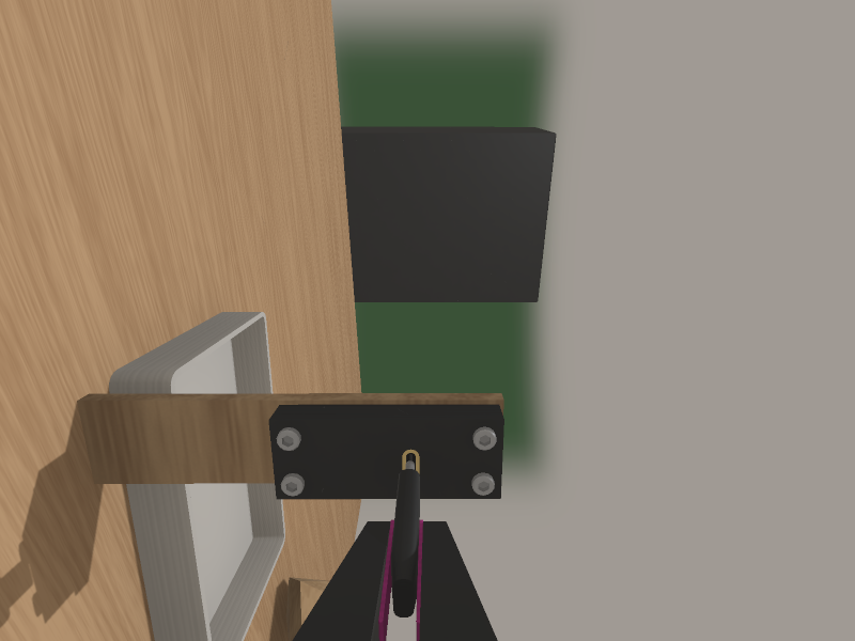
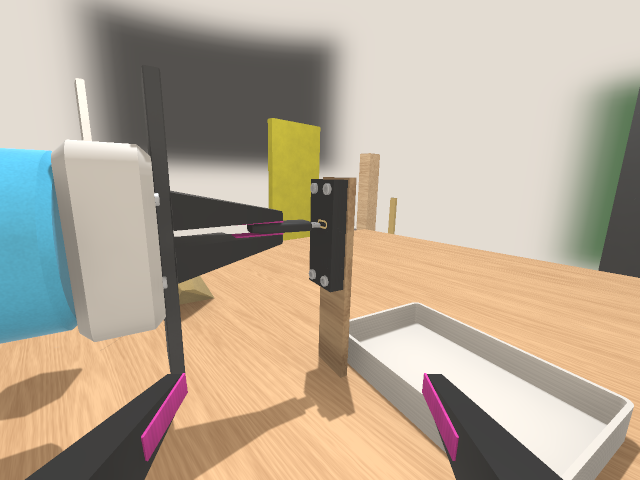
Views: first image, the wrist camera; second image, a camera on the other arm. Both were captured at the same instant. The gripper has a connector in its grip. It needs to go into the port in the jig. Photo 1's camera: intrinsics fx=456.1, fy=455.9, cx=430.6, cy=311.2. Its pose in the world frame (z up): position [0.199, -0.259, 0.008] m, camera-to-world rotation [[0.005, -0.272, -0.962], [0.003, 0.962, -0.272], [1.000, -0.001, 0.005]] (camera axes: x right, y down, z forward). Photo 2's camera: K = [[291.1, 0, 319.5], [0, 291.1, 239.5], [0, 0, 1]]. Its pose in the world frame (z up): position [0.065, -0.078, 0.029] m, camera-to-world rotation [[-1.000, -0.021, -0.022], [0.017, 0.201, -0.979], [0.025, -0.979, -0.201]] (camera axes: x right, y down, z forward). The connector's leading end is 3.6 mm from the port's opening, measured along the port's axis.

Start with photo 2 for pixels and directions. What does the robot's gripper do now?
It's lined up and straight, so guide it straight in.
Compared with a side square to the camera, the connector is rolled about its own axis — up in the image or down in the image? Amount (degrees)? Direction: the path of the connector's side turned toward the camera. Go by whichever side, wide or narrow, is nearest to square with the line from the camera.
Hard to tell from this view: probably between 6° up and 26° down. A closer look or another angle would help.
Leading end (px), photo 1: (410, 473)
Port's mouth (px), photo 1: (410, 466)
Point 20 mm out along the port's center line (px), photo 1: (407, 512)
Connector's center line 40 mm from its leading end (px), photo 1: (403, 593)
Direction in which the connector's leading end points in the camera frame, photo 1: [-0.01, -0.25, 0.97]
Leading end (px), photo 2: (317, 224)
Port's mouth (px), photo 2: (322, 224)
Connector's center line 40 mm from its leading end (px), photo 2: (251, 228)
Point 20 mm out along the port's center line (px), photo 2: (292, 226)
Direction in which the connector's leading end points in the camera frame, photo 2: [0.86, -0.08, 0.51]
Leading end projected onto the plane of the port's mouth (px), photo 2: (322, 224)
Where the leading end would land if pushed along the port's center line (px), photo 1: (410, 466)
